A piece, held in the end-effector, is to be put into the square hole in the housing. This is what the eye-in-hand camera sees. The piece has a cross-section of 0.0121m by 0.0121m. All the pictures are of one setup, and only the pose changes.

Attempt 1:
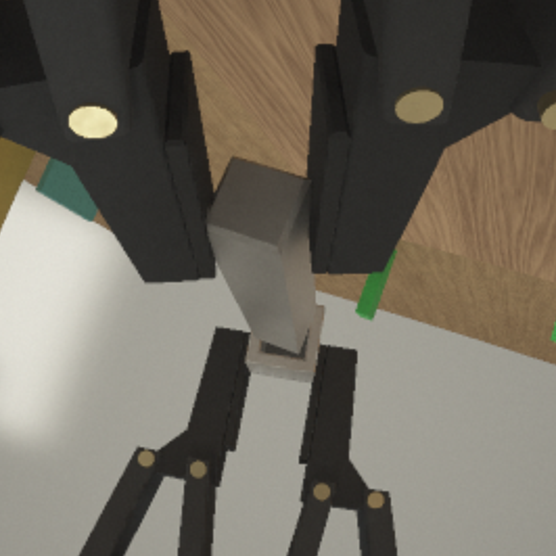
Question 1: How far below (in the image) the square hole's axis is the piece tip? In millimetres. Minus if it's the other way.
+0.1
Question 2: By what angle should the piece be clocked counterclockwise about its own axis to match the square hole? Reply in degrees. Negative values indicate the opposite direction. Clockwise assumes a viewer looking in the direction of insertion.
+12
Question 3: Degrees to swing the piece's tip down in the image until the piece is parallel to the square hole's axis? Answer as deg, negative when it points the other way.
-1
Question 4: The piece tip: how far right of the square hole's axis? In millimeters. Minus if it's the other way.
0.0
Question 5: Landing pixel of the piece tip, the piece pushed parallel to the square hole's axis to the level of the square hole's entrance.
(285, 333)

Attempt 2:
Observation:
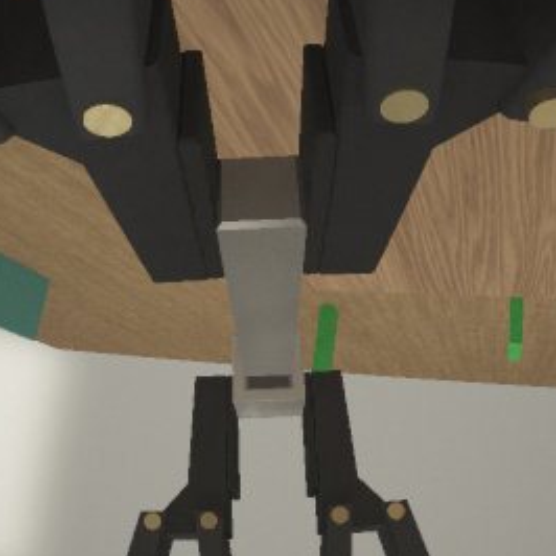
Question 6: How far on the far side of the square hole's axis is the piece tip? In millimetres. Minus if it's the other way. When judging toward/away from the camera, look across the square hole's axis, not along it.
0.0
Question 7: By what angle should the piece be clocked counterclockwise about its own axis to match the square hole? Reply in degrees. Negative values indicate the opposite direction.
0
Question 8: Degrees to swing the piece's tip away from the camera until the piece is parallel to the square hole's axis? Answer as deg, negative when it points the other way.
0
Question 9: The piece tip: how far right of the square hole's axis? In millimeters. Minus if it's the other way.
0.0
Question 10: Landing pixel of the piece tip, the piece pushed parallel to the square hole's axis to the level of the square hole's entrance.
(267, 365)

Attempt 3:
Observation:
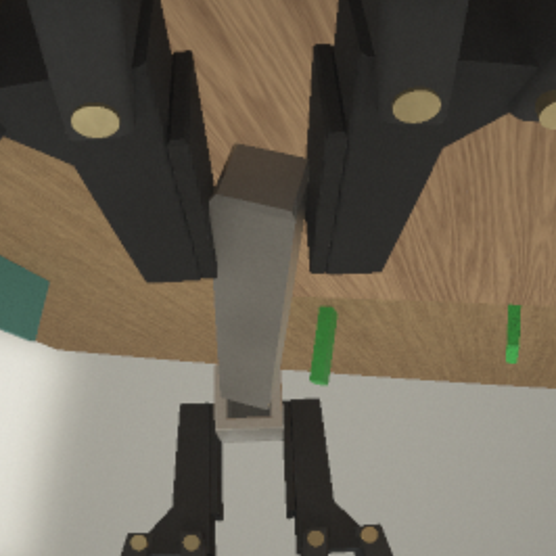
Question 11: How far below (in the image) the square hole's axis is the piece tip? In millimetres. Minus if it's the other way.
+1.9
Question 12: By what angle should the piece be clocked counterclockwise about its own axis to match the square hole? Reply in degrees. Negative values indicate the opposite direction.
+17
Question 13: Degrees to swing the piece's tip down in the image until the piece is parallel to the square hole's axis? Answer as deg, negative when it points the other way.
-8
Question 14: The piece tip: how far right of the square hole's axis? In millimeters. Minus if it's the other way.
+1.6
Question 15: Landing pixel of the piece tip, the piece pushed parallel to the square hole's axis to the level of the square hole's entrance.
(253, 401)
